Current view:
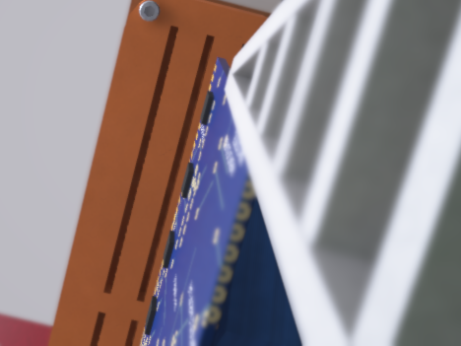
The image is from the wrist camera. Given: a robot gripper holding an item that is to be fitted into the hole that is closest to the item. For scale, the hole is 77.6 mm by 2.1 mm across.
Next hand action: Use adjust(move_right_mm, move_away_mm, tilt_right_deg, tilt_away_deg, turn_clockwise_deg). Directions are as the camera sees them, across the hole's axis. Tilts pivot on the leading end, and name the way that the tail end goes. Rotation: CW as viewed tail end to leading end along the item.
adjust(-0.1, 0.0, 0, 0, 0)

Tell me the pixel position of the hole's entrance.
(174, 174)

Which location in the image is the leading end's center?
(172, 236)

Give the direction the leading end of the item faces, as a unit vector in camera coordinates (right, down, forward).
[0.02, -0.20, 0.98]

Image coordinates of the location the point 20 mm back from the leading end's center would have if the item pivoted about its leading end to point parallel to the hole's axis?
(171, 279)

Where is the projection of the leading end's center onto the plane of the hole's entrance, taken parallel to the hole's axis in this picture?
(174, 174)
